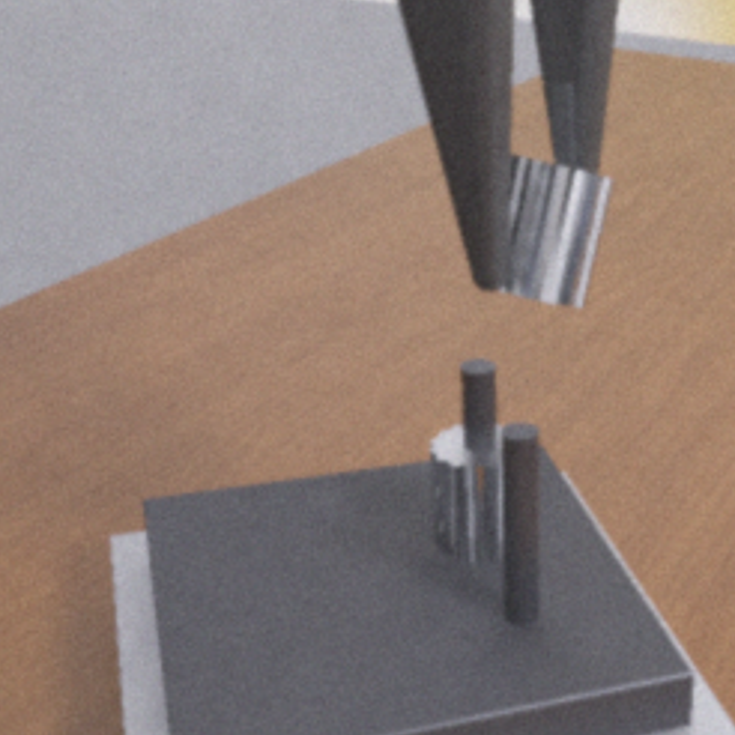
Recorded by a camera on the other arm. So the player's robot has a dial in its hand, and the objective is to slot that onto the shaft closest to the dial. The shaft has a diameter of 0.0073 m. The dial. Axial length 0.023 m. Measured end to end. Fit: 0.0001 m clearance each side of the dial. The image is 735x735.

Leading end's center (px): (528, 293)
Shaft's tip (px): (520, 430)
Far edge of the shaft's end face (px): (520, 422)
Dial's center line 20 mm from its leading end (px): (552, 183)
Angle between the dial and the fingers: 21°
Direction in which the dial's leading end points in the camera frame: [-0.24, 0.95, 0.18]
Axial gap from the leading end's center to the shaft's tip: 26 mm
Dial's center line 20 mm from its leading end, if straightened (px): (528, 185)
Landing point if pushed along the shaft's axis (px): (529, 420)
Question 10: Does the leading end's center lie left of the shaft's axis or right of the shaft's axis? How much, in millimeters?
Right, 2 mm
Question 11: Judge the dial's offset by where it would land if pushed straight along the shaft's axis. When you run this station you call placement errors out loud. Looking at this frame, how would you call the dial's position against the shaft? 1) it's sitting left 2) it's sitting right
2
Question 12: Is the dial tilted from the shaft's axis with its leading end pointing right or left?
Left
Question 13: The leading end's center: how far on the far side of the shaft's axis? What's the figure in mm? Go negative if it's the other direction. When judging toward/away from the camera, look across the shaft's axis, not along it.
4
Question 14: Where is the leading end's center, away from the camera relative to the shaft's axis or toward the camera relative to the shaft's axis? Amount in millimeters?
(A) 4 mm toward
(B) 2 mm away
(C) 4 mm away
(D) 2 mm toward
C
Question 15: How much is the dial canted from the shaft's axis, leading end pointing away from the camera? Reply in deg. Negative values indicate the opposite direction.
-16
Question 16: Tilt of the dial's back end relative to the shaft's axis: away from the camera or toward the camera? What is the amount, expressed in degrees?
Away, 16°
